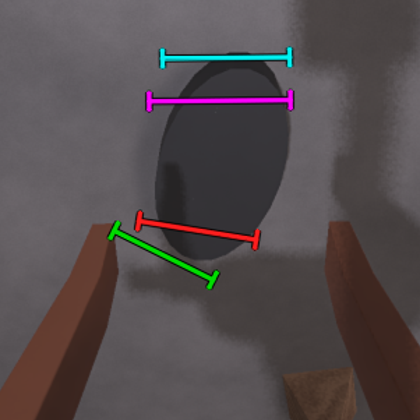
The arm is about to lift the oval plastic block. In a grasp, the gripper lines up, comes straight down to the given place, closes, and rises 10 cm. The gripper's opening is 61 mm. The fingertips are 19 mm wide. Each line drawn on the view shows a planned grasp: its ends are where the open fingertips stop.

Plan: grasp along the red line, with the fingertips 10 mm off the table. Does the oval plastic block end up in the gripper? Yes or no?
Yes
